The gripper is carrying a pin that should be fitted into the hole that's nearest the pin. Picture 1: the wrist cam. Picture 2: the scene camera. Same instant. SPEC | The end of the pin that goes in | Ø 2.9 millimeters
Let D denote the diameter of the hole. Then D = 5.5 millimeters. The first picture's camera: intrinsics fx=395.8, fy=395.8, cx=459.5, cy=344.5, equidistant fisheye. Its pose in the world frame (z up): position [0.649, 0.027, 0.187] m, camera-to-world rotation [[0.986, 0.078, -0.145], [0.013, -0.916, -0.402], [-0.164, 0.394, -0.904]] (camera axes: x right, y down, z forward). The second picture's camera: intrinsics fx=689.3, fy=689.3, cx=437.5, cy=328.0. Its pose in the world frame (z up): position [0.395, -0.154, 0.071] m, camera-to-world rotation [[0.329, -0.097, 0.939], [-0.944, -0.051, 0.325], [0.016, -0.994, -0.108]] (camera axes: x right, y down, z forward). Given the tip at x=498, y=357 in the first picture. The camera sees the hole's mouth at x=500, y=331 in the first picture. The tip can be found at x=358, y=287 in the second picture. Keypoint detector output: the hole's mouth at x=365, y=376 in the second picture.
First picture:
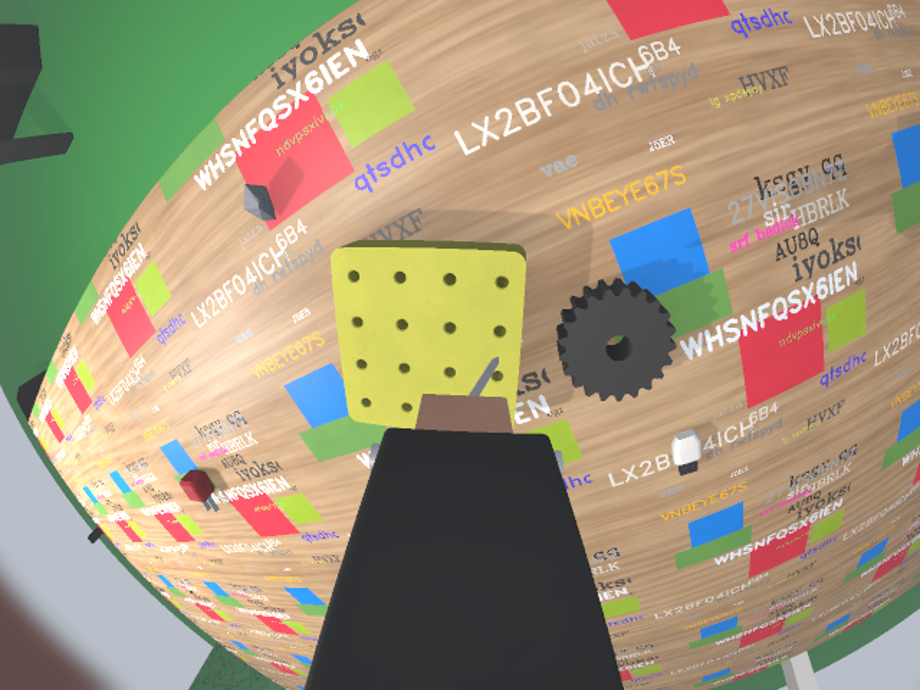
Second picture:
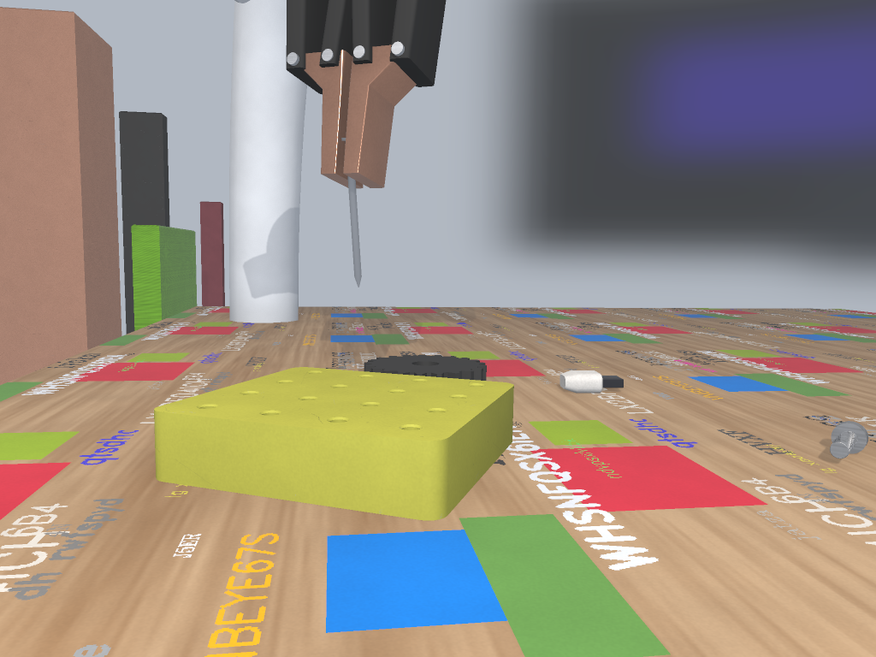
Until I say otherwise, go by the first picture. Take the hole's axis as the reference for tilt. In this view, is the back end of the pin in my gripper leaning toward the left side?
Yes
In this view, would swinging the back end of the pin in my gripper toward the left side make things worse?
Yes
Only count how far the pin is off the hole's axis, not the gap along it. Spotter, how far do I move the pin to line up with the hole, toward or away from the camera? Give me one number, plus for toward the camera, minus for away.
-4.2 mm
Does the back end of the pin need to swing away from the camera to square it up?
No
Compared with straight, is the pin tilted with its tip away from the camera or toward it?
It's tilted with its tip toward the camera.
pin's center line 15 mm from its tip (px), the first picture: x=486, y=375
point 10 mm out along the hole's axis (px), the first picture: x=498, y=340
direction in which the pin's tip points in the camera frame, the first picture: [0.34, -0.39, 0.86]
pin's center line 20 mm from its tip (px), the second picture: x=355, y=237
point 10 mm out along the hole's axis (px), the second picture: x=366, y=351
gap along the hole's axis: 35.2 mm
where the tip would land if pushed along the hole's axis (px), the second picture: x=358, y=374
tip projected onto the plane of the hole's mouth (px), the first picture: x=504, y=323
